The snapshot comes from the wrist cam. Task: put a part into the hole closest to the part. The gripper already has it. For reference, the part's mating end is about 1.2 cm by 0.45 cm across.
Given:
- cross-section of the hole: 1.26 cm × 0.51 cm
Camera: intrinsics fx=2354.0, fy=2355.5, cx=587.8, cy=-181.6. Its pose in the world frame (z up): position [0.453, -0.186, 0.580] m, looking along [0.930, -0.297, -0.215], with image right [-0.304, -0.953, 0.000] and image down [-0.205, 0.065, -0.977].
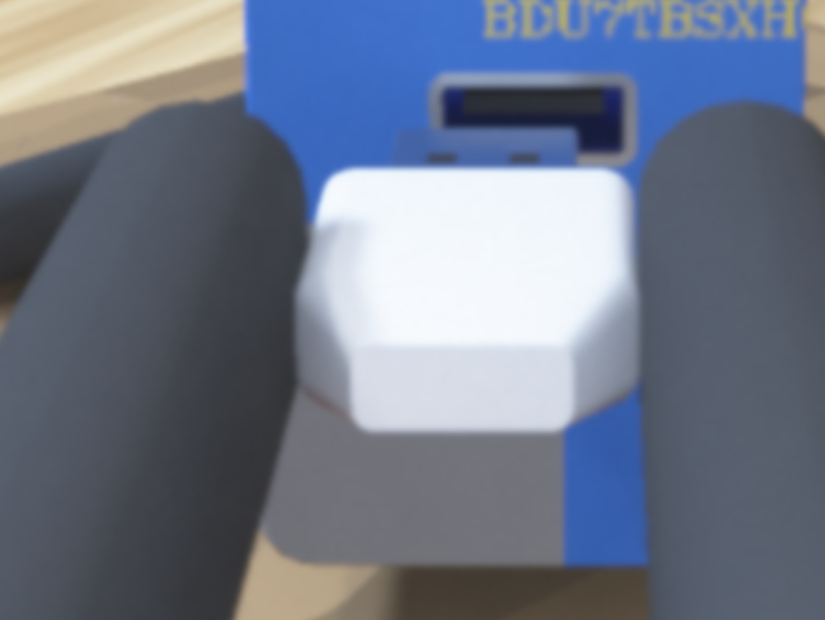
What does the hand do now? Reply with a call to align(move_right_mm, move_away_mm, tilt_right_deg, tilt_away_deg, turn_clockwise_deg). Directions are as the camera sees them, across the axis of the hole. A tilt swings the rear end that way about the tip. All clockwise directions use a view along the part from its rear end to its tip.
align(2.9, -1.3, 0, 0, 0)

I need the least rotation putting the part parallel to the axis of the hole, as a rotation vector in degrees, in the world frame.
[0, 0, 0]

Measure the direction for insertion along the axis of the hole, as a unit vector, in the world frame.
[0.95, -0.30, 0.00]

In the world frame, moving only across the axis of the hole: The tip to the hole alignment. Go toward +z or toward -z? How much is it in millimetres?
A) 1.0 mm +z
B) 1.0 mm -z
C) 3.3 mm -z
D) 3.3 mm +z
A

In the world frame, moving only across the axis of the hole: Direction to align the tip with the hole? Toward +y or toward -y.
-y

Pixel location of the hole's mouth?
[533, 119]

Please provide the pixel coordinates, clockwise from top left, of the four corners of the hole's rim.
[440, 84], [625, 84], [625, 154], [441, 154]

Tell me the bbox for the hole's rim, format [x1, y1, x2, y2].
[440, 84, 625, 154]

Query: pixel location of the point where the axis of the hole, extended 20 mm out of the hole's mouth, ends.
[525, 232]

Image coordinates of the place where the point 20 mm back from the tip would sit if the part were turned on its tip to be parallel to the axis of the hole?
[472, 282]

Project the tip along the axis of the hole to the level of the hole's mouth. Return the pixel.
[489, 134]
